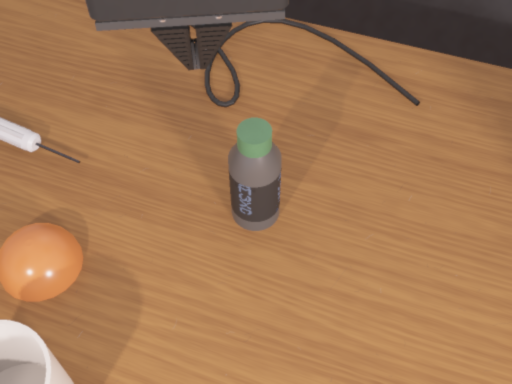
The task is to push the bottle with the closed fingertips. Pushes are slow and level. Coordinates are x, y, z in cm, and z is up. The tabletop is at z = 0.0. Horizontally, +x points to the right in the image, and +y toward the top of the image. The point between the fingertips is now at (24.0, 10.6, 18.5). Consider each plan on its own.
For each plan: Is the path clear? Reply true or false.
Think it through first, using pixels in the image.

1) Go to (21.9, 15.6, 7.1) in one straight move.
Path of the gripper's tip: (197, 67) to (187, 124)
Height above the table: 18.5 cm to 7.1 cm
Nothing is in the way.
Answer: true

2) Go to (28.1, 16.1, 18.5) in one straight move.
Path of the gripper's tip: (197, 67) to (256, 15)
Height above the table: 18.5 cm to 18.5 cm
Nothing is in the way.
Answer: true
